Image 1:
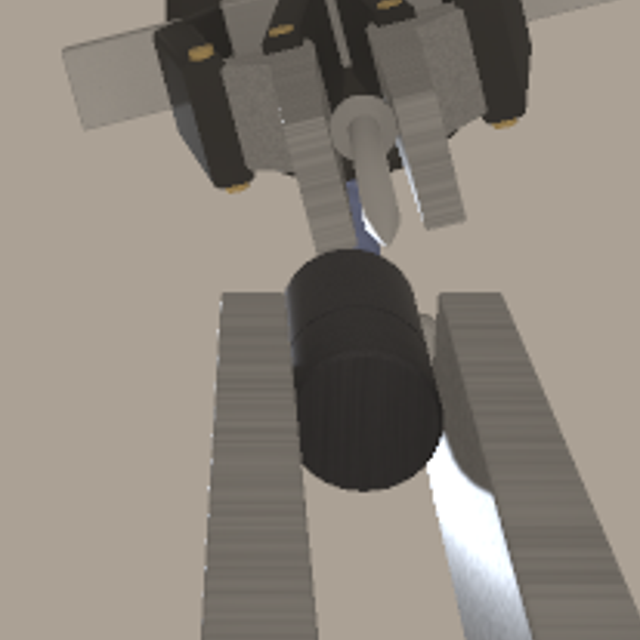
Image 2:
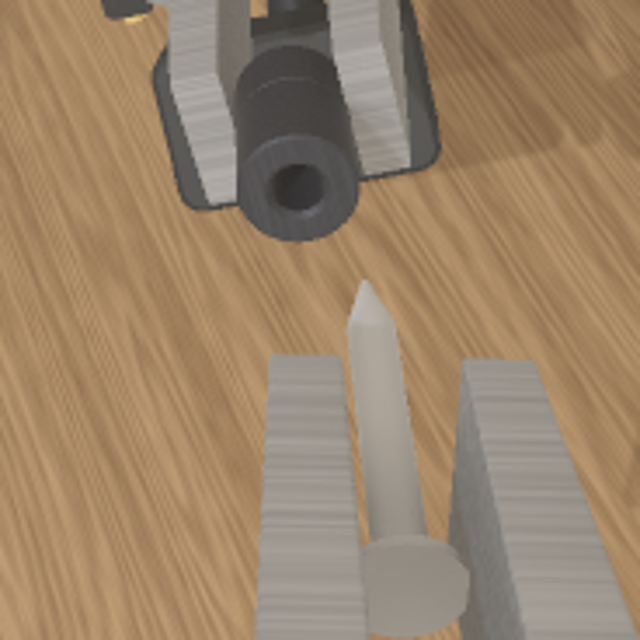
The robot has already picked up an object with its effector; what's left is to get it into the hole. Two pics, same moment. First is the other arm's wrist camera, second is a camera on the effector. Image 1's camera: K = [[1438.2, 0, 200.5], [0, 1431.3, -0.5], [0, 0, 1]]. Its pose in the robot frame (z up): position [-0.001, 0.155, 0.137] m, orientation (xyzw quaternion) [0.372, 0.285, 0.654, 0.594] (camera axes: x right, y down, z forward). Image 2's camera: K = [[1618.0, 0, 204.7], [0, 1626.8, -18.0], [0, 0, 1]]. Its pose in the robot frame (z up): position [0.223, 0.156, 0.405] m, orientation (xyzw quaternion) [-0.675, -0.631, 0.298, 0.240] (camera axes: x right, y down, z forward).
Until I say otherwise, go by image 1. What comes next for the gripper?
Swing the object's back end 4° away from the viewer, pivoting on its tip. Shift the object 6 mm to the left and 4 mm toward the viewer. Then push it straight in.
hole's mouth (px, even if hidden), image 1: (348, 309)
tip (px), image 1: (387, 245)
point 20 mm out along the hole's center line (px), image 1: (338, 237)
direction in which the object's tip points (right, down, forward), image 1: [-0.03, 0.30, -0.95]
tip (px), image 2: (364, 282)
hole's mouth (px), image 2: (298, 191)
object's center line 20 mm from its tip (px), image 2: (383, 423)
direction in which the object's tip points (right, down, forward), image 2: [0.00, -0.47, 0.88]
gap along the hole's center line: 25 mm
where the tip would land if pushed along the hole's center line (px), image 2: (347, 155)
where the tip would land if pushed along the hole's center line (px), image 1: (408, 338)
